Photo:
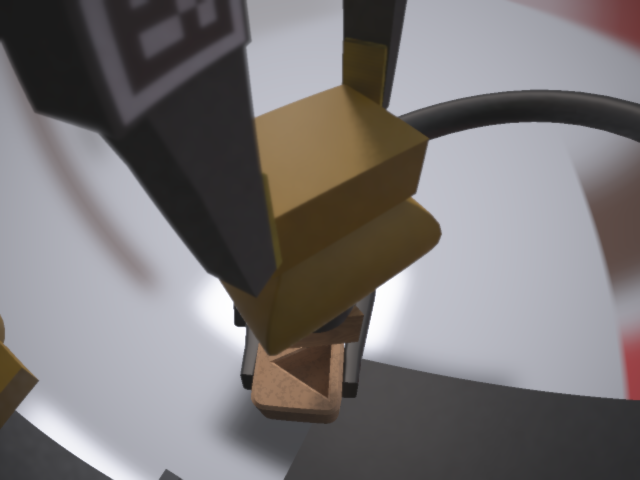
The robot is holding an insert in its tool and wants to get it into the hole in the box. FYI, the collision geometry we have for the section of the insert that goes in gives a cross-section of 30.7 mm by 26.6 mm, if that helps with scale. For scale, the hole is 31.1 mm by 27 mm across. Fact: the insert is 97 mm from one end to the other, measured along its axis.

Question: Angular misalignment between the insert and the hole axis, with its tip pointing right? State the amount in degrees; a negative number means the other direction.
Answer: 0.0
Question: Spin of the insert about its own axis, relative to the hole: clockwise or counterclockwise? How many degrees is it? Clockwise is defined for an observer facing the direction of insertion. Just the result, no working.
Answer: counterclockwise, 39.7°
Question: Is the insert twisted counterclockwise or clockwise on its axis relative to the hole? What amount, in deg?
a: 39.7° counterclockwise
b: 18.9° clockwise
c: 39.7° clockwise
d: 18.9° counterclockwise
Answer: a
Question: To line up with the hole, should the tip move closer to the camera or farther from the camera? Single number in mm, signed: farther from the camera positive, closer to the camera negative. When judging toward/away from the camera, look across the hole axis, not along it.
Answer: -8.8
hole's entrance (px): (311, 365)
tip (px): (319, 327)
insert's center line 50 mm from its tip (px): (316, 261)
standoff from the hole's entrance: 23.9 mm
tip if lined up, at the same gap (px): (309, 347)
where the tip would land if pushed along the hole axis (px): (320, 347)
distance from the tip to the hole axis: 10.1 mm
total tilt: 0.0°
